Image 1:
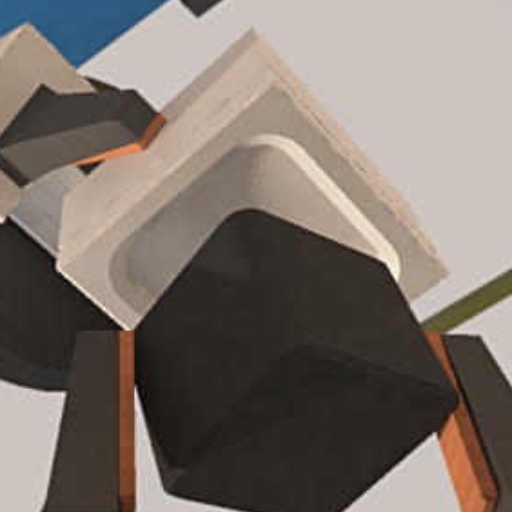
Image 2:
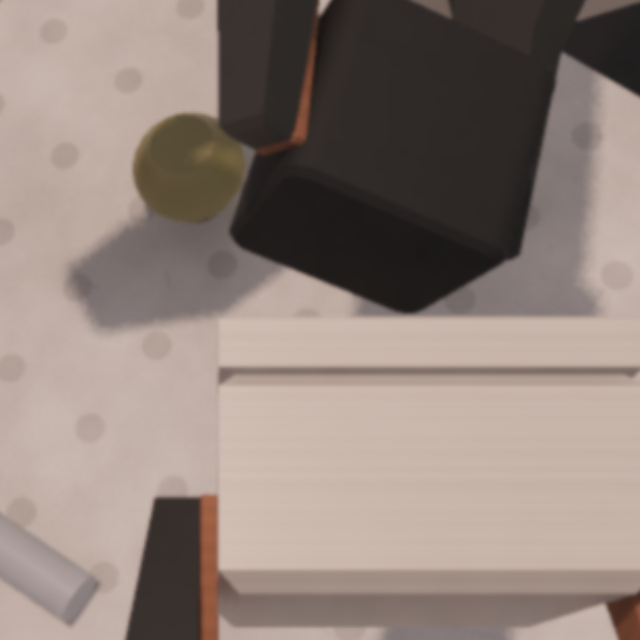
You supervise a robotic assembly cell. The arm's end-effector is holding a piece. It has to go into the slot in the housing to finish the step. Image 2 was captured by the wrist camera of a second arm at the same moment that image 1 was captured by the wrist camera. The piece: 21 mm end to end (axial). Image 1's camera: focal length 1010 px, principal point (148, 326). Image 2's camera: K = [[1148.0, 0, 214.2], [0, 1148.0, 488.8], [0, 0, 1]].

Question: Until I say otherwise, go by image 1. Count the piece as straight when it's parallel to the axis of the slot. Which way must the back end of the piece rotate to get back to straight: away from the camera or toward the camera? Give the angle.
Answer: Toward the camera, 16°

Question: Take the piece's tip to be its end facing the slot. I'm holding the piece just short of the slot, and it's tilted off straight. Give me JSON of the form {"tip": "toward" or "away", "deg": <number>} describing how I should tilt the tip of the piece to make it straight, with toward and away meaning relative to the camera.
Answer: {"tip": "away", "deg": 16}

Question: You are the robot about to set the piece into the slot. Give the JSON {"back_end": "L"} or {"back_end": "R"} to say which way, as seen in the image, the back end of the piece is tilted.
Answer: {"back_end": "R"}

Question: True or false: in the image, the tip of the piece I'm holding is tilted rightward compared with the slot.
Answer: False

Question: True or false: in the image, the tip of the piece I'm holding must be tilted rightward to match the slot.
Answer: True

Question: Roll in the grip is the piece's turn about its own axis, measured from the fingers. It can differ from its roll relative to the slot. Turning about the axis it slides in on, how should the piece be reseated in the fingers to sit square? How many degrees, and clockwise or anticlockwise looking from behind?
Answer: 32 degrees anticlockwise

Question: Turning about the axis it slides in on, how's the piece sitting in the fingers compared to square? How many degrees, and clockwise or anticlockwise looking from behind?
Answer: 32 degrees clockwise

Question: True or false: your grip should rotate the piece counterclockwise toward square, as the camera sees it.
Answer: True

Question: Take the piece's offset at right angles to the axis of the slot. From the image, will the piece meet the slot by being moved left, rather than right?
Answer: No

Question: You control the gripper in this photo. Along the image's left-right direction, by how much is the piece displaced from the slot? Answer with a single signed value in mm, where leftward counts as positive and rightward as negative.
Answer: +0.8 mm

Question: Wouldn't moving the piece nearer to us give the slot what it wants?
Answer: No

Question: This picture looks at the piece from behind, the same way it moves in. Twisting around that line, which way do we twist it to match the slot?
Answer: Clockwise.
